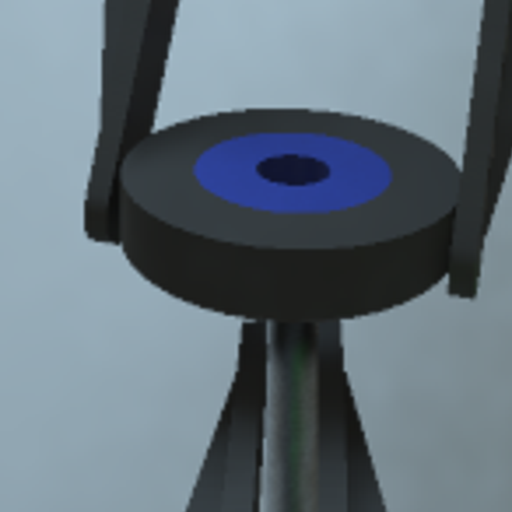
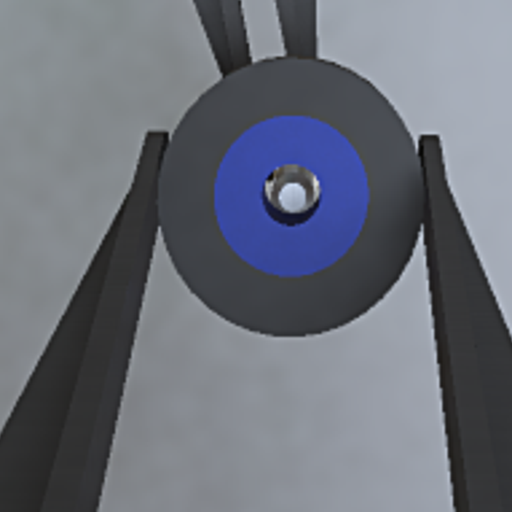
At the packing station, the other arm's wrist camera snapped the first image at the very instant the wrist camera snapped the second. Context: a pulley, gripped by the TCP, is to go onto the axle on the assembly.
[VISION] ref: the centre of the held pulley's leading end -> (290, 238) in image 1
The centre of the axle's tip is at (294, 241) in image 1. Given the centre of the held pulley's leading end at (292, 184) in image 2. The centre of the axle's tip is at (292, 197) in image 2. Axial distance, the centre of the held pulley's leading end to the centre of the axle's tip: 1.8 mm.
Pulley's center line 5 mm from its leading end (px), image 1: (291, 203)
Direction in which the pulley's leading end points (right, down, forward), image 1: [-0.05, 0.97, 0.26]
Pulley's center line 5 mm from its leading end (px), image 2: (292, 189)
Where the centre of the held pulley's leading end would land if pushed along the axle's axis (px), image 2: (293, 183)
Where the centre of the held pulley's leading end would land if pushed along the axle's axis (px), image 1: (290, 250)

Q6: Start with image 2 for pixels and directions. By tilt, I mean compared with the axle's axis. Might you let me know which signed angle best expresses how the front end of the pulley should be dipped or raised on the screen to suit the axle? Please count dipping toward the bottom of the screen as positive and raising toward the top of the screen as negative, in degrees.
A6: +4.6°

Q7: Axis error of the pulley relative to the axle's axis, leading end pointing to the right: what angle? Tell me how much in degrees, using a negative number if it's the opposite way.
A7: 0.8

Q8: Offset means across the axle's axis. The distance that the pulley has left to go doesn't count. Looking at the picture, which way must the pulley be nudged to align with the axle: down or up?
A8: Down
